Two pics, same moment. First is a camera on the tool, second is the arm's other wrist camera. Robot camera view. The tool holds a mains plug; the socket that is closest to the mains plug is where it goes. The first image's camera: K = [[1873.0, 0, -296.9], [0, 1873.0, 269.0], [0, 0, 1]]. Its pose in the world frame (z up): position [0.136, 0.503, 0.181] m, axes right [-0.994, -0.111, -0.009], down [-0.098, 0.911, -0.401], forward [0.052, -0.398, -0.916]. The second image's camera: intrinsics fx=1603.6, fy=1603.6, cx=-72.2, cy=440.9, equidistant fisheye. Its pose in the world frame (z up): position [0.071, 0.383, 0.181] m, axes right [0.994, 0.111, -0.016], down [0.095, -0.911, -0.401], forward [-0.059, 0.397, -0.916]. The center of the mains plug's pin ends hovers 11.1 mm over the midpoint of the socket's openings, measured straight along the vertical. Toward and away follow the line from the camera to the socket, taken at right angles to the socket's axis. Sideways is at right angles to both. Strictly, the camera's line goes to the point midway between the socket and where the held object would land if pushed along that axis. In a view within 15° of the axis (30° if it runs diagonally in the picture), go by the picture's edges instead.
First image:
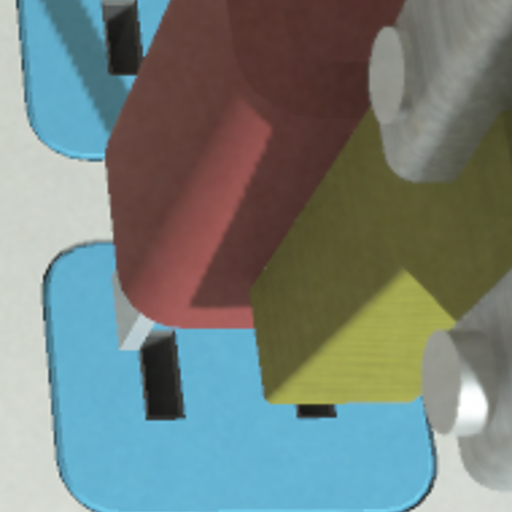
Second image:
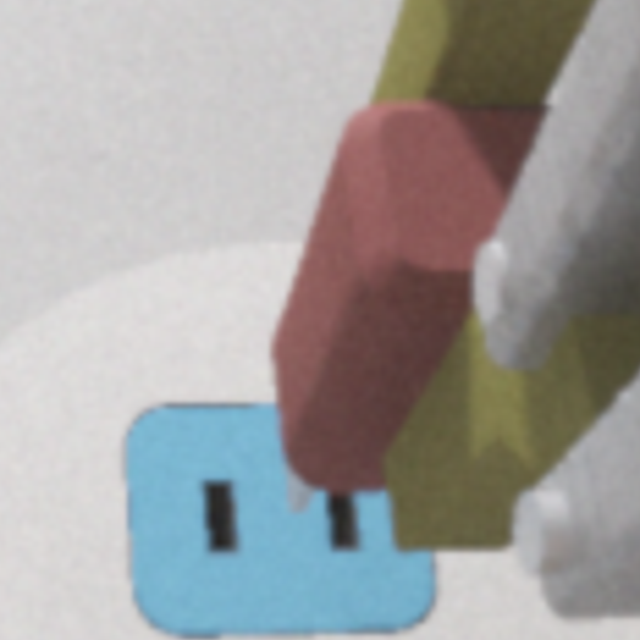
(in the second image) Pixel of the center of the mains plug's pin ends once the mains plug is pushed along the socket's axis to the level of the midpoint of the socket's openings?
(332, 523)
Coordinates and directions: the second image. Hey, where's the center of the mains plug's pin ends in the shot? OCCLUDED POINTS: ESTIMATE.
(357, 482)
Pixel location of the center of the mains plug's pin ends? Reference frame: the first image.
(203, 314)
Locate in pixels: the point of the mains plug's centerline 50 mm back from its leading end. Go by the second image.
(508, 200)
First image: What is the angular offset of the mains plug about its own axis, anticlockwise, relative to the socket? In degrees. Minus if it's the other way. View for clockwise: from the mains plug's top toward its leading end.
0
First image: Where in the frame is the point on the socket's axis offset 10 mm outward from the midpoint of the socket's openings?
(267, 329)
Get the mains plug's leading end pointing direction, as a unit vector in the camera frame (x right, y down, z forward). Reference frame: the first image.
[-0.01, 0.40, 0.92]
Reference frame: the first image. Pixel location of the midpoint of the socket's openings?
(235, 373)
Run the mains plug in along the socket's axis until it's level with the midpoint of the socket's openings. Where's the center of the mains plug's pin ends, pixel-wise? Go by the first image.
(172, 363)
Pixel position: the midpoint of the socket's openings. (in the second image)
(282, 515)
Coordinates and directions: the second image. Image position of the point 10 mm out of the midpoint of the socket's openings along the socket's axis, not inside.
(301, 478)
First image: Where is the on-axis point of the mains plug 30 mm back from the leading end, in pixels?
(318, 141)
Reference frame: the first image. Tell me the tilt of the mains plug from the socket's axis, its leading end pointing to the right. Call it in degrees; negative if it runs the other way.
-1
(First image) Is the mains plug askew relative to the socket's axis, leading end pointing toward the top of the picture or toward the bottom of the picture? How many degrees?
0°
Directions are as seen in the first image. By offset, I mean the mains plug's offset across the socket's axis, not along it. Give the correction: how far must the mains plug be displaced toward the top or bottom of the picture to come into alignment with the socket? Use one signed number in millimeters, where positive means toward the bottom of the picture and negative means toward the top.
+0.9 mm
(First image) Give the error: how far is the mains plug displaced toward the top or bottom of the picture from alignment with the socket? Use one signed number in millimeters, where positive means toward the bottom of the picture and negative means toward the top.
-0.9 mm
